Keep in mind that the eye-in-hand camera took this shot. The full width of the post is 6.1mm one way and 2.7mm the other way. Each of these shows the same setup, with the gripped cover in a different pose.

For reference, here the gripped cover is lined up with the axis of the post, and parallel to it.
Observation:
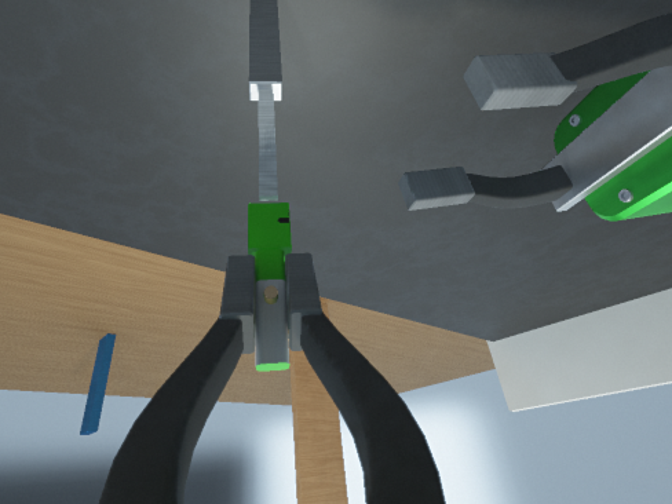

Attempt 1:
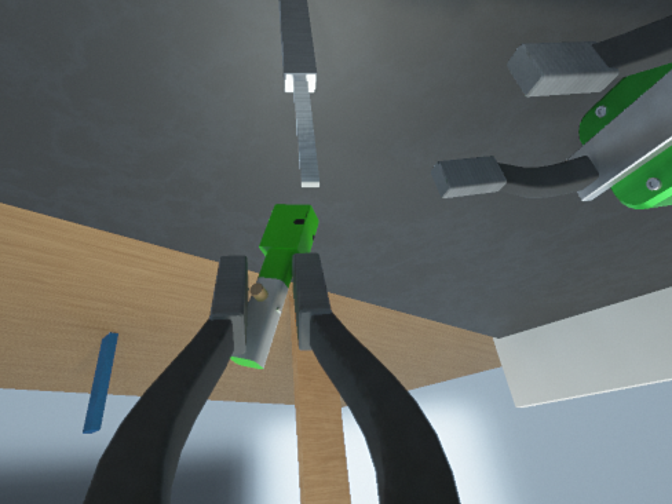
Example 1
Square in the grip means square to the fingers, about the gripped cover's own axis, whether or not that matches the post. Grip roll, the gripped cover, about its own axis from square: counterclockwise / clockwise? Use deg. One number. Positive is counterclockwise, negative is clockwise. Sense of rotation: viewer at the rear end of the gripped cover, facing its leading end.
22.7
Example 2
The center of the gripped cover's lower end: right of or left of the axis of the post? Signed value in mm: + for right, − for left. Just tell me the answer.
-5
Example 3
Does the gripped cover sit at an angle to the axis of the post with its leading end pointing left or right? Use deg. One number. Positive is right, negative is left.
19.1
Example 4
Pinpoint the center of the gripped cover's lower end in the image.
(297, 212)
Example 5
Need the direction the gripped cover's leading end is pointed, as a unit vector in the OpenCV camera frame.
[0.26, -0.79, 0.56]
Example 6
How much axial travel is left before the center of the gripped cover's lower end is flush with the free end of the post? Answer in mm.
11 mm

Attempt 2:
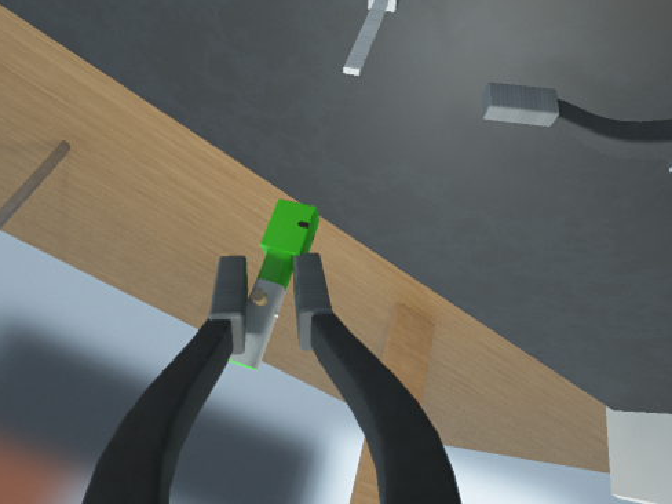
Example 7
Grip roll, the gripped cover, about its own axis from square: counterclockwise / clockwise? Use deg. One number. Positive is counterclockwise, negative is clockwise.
13.2
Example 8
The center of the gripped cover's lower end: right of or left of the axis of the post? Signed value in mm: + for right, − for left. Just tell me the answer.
2
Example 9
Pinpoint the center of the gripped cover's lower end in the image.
(299, 209)
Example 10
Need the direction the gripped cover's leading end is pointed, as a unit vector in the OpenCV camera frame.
[0.31, -0.84, 0.44]
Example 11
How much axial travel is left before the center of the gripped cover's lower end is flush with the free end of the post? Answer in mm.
63 mm

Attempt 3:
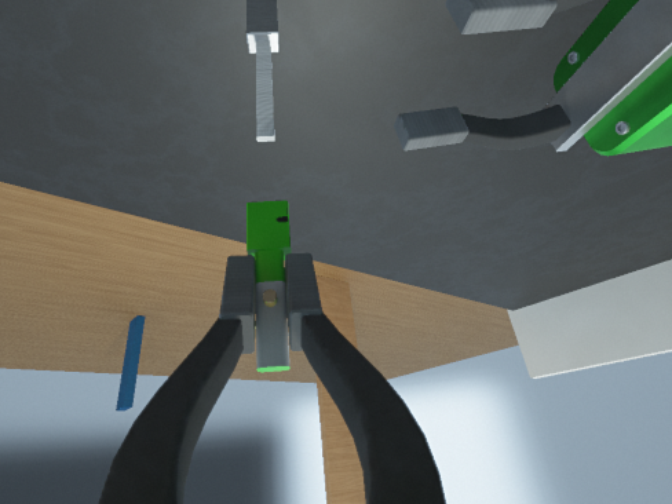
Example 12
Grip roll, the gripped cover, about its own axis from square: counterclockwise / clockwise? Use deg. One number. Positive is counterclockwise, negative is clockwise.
3.0
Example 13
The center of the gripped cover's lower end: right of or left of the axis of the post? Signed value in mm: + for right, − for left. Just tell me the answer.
0
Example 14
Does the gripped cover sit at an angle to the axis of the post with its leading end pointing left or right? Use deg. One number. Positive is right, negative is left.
-0.3
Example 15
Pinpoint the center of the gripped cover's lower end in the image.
(268, 208)
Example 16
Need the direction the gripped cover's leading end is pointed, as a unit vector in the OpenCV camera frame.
[-0.08, -0.86, 0.50]
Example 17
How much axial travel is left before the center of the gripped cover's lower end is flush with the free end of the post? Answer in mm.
27 mm

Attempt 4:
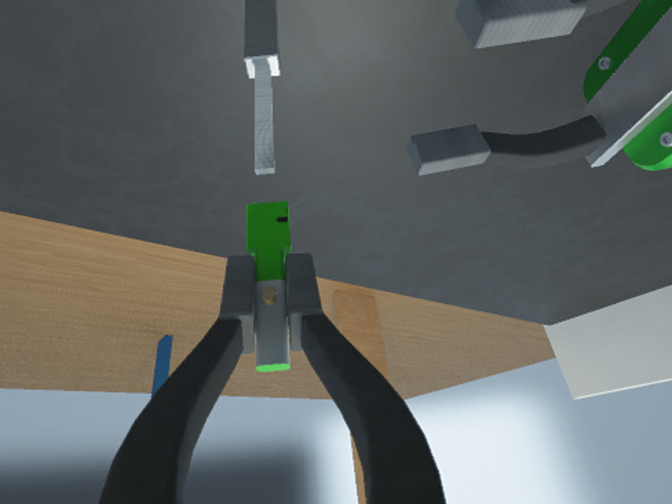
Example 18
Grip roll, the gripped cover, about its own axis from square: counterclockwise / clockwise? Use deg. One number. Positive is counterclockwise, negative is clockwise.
4.6
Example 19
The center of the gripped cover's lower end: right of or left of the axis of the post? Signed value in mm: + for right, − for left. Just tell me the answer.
1
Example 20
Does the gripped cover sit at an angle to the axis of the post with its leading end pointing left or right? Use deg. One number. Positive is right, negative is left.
-0.3
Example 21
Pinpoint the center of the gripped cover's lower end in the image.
(268, 209)
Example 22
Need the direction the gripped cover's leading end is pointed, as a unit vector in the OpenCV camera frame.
[-0.08, -0.84, 0.54]
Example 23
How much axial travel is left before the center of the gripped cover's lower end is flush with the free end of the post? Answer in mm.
10 mm

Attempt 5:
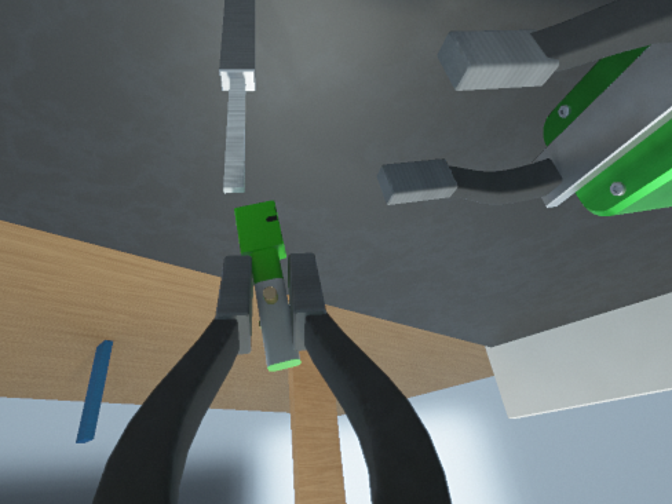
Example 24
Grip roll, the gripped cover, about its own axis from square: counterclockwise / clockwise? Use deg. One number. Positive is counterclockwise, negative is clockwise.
6.4
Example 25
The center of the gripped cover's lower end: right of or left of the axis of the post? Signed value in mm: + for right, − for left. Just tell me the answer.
7
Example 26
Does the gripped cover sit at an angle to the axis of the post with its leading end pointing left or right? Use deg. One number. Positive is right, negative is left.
-8.4
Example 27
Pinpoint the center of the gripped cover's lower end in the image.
(256, 211)
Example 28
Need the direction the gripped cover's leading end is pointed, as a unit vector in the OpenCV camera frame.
[-0.22, -0.81, 0.54]
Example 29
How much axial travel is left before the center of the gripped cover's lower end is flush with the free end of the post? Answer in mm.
3 mm

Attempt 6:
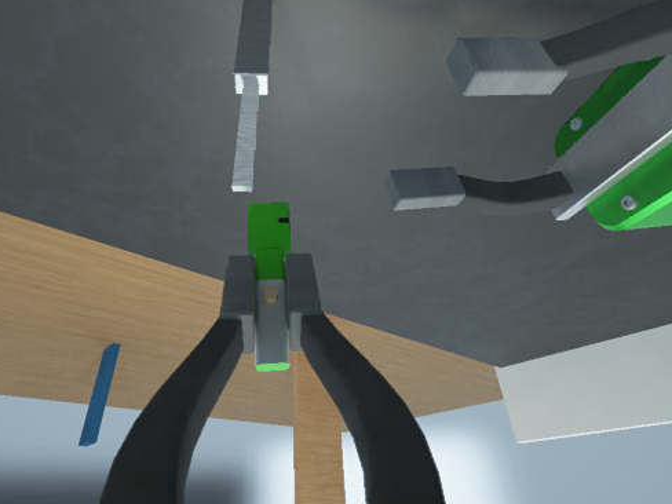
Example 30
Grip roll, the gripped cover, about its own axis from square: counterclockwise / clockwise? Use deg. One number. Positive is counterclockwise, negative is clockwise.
0.0
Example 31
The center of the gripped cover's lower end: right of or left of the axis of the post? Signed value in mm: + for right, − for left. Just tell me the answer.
9
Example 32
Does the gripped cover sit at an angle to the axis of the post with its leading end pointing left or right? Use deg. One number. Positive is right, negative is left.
-3.0
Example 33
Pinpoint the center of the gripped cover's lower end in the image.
(268, 210)
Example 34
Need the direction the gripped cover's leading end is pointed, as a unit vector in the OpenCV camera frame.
[-0.08, -0.82, 0.56]
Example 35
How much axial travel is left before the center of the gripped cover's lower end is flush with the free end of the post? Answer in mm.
3 mm

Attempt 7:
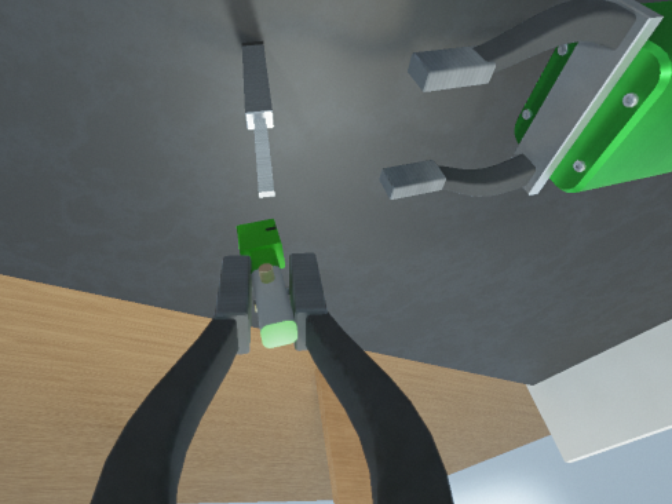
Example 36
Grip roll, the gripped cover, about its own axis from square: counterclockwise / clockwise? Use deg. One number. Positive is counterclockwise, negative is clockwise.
7.0
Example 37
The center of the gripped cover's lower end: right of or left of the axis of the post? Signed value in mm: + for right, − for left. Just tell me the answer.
-5
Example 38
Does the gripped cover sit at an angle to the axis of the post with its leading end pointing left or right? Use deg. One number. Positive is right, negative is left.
-4.8
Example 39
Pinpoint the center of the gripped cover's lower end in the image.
(257, 233)
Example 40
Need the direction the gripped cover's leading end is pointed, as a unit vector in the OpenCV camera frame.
[-0.22, -0.44, 0.87]
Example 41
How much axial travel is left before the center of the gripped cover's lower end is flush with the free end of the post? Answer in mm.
25 mm
